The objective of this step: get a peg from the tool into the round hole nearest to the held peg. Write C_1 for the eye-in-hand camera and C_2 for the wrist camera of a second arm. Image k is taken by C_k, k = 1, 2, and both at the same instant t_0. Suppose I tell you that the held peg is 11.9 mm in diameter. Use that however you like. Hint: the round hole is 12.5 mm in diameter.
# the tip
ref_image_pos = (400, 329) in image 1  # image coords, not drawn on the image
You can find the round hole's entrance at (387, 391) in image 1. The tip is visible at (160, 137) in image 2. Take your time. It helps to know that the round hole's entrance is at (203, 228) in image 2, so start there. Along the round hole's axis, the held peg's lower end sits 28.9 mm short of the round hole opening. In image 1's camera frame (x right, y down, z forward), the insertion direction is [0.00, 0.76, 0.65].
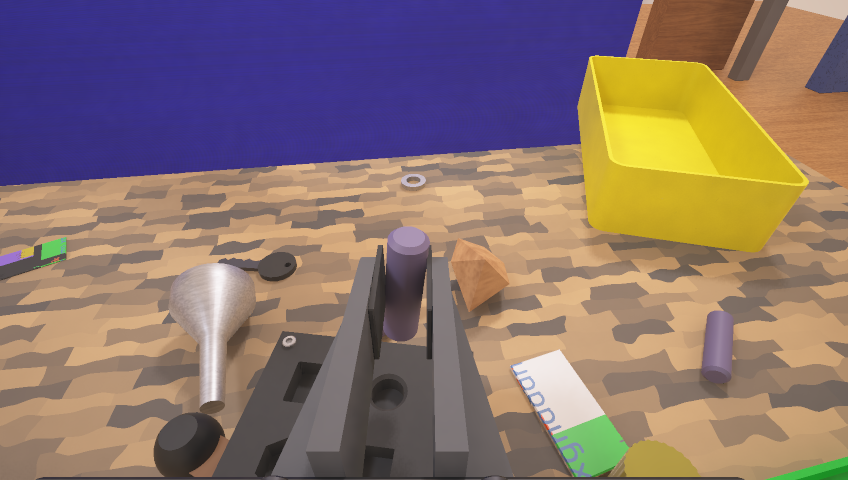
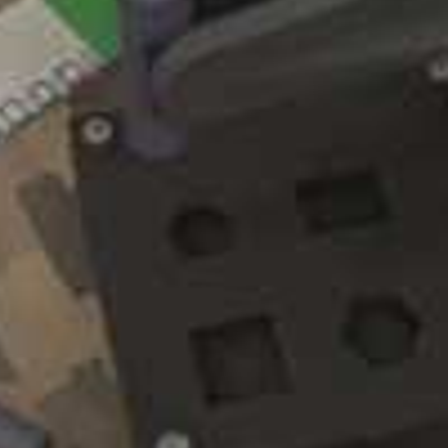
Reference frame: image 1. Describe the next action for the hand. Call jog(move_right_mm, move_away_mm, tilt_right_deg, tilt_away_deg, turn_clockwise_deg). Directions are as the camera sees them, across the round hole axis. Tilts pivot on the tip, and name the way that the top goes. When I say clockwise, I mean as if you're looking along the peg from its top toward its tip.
jog(-6.6, -6.0, -6, 2, 0)
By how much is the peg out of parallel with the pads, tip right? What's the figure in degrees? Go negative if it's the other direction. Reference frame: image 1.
-5.7
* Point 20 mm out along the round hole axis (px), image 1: (384, 361)
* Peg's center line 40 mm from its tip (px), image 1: (408, 243)
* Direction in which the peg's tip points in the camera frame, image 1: [-0.10, 0.75, 0.65]
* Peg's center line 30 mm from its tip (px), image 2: (154, 22)
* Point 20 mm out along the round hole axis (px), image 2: (205, 176)
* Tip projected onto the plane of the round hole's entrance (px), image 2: (161, 215)
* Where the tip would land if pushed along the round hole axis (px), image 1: (403, 375)
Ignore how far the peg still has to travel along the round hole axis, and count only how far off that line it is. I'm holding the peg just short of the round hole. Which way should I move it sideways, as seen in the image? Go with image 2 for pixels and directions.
Right.
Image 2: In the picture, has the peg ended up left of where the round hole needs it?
Yes
